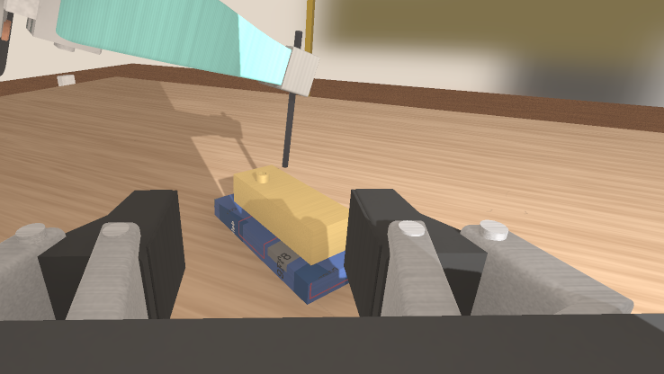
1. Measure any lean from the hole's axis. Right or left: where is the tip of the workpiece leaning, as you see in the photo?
left
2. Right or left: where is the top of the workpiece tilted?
right
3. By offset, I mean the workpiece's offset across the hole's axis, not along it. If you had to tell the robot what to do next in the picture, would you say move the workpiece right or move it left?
I'd say move it left.
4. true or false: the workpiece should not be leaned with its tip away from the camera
true
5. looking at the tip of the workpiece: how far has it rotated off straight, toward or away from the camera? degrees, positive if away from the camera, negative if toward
+11°
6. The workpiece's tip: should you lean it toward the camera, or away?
toward
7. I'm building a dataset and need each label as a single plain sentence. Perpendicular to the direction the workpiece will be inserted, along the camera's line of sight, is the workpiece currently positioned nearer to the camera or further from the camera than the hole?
It is positioned further from the camera.
